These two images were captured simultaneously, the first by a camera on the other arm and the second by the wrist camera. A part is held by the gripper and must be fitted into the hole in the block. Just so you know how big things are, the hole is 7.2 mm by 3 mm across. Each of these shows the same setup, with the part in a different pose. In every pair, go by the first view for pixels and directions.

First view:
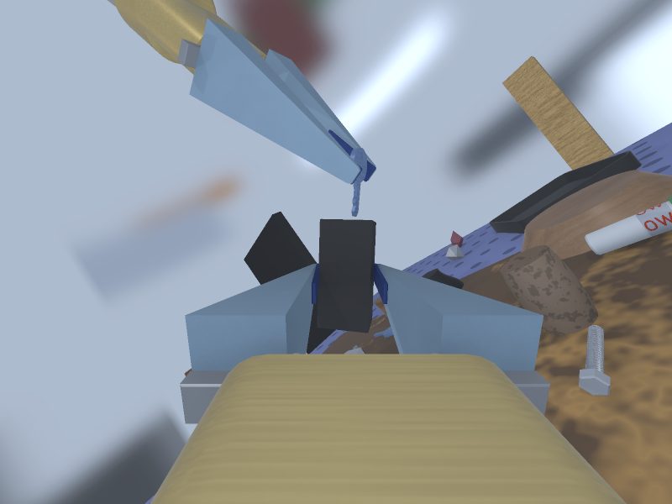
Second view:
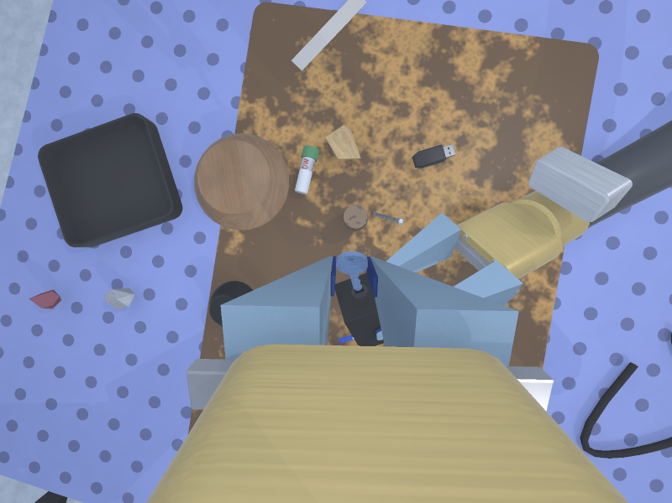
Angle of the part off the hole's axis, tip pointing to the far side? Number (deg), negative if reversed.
4.3

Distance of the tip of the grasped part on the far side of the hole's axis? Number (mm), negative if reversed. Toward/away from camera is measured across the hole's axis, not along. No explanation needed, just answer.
0.3

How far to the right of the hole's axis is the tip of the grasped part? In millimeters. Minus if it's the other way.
0.1

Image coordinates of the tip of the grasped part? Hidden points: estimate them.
[354, 216]

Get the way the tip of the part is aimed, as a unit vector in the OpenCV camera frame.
[-0.07, 0.99, 0.15]

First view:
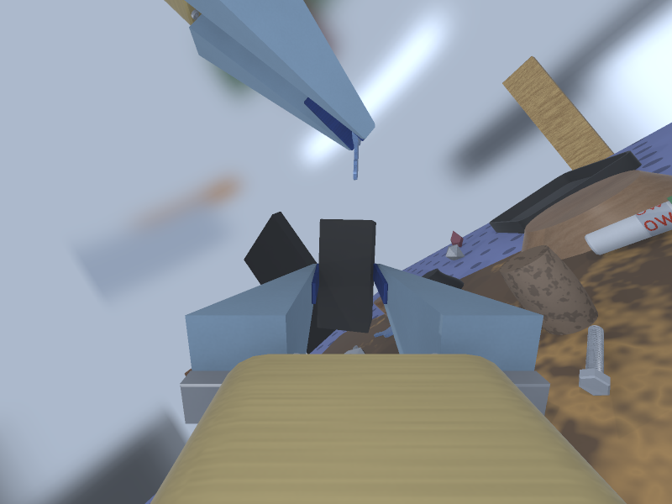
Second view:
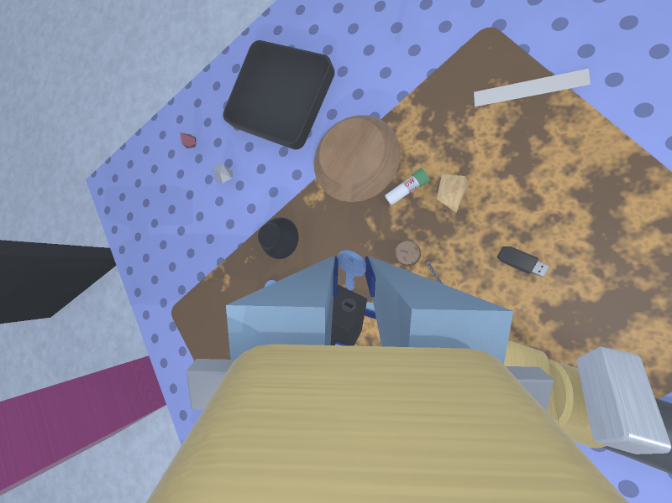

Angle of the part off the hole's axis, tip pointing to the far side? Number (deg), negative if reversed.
0.0

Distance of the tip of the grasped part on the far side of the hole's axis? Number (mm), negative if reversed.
-0.1

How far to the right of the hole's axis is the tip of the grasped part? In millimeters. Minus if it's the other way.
-0.1

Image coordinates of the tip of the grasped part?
[355, 179]

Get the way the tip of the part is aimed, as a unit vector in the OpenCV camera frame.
[-0.03, 1.00, 0.07]
